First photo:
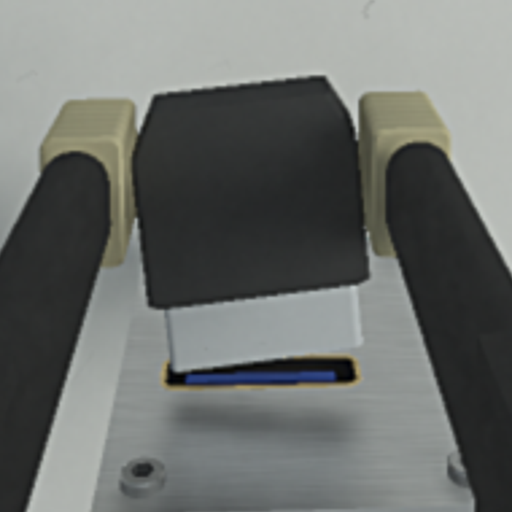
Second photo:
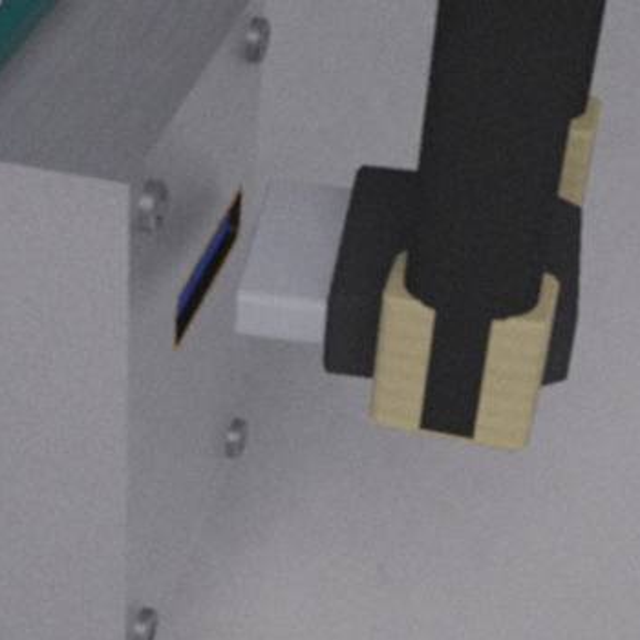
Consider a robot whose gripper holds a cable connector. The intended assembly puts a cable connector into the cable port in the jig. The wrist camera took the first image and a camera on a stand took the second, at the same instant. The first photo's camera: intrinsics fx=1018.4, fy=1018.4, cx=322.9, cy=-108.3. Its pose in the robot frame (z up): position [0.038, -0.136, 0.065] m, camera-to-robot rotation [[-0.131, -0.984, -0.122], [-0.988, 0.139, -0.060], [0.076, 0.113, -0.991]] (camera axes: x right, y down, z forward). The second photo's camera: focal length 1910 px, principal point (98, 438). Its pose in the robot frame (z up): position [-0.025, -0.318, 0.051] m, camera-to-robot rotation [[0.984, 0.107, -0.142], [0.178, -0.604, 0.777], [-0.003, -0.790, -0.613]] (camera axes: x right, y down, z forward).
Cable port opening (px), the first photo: (261, 371)
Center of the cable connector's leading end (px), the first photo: (267, 348)
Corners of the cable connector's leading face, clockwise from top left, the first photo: (173, 348), (358, 324), (363, 348), (170, 373)
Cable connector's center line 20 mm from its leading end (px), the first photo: (252, 213)
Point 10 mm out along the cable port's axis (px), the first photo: (262, 305)
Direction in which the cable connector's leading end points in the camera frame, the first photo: [0.09, 0.99, 0.12]
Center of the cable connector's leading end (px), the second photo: (252, 254)
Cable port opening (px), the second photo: (209, 265)
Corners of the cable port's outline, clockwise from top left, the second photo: (242, 186), (239, 232), (174, 351), (175, 302)
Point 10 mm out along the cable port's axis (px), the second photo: (290, 280)
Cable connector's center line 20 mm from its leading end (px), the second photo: (424, 274)
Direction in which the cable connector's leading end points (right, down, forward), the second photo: [-0.98, -0.13, 0.17]
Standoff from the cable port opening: 5 mm
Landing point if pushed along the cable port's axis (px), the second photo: (208, 246)
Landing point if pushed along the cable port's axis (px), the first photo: (266, 384)
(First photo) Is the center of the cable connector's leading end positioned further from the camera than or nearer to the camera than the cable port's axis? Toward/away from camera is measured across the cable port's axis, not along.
Nearer
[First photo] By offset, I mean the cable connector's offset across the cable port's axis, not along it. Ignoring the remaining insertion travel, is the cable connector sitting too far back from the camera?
No.
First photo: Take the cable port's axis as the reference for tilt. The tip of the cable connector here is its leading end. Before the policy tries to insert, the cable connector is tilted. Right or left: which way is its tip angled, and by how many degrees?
Right, 7 degrees
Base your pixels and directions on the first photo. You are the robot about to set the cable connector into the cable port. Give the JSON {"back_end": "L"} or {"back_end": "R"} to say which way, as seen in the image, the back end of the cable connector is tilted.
{"back_end": "L"}
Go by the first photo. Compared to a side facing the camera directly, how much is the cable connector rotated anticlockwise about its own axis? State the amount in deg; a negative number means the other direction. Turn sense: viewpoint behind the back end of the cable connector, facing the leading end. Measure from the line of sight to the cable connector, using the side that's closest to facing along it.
-2
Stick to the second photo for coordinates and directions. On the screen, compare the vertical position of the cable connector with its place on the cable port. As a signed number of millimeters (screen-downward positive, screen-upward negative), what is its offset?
-2 mm
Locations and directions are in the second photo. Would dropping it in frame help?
Yes
